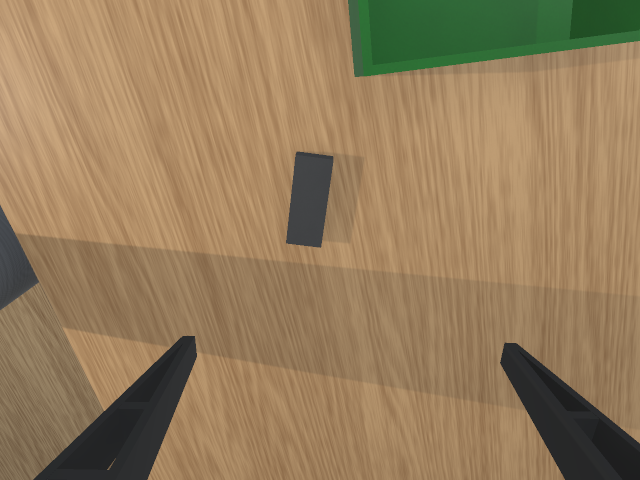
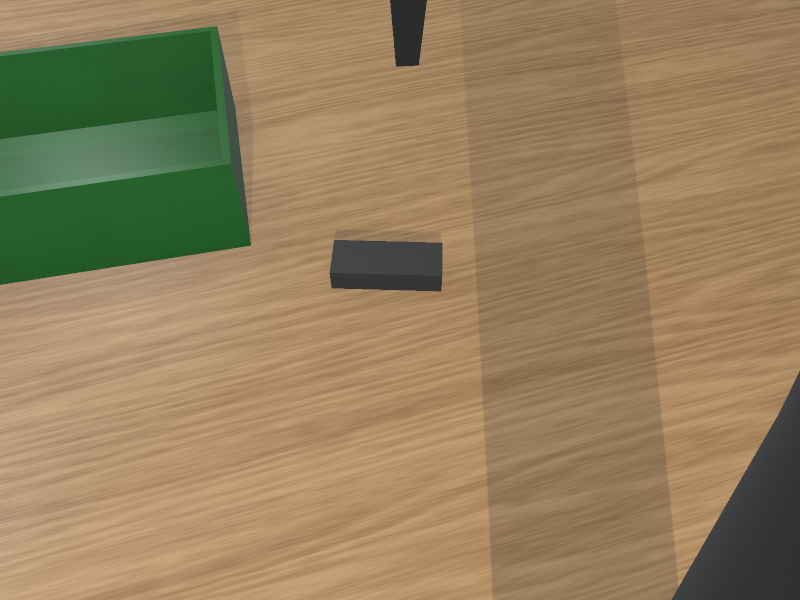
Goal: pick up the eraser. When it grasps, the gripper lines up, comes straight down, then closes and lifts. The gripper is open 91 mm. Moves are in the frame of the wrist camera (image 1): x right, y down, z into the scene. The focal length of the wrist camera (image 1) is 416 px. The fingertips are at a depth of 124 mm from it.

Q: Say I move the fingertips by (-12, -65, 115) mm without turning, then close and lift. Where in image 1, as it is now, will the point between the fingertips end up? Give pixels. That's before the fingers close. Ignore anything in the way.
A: (313, 182)

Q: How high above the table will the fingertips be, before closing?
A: 7 mm

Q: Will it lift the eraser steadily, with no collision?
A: Yes.

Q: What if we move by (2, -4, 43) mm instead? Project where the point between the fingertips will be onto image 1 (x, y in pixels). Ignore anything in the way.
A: (345, 311)

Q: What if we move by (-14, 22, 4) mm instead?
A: (303, 417)

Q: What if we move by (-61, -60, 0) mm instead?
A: (142, 149)
